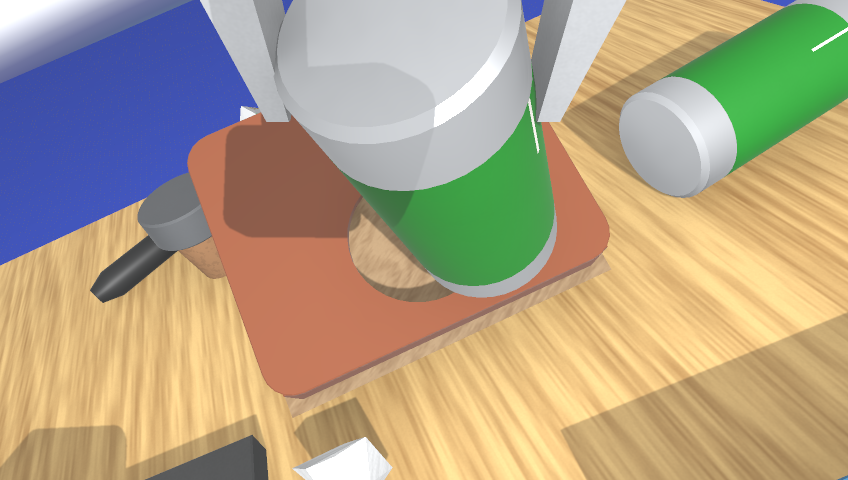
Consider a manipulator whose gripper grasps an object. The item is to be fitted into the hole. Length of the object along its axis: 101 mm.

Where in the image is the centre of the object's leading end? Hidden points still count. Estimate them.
[485, 231]
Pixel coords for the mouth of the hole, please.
[418, 231]
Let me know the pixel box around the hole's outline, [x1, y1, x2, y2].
[347, 166, 489, 302]
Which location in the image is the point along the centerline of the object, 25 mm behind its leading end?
[470, 200]
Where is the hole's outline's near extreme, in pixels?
[418, 302]
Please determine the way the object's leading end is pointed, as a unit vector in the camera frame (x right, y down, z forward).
[0.28, 0.34, 0.90]
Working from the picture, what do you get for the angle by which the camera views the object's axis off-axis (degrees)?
24
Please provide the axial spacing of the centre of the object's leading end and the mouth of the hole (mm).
7.6
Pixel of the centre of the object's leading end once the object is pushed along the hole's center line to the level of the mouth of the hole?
[484, 238]
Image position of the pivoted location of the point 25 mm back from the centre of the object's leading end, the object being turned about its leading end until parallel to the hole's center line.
[489, 204]
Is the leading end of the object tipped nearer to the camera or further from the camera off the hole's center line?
nearer
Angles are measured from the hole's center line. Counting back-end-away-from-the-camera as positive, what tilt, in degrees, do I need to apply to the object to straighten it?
-4 degrees
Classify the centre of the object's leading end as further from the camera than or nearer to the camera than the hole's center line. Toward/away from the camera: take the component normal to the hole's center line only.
nearer
